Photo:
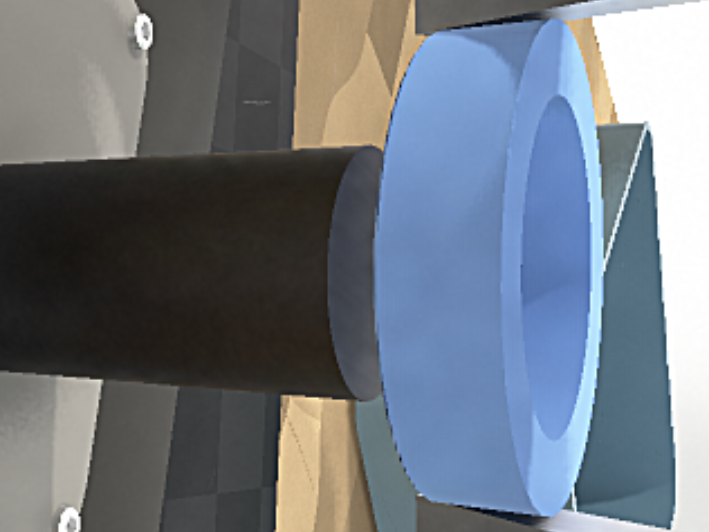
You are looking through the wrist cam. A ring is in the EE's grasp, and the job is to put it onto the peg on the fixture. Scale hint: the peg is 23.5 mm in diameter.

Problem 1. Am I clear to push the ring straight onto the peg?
Yes. It's lined up and straight, so slide it straight on.
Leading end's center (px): (447, 266)
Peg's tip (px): (372, 273)
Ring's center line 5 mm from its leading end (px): (510, 267)
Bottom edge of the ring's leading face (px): (443, 499)
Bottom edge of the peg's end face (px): (370, 401)
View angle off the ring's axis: 76°
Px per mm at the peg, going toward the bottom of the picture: 10.9
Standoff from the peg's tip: 6.1 mm
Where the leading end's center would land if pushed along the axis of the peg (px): (375, 265)
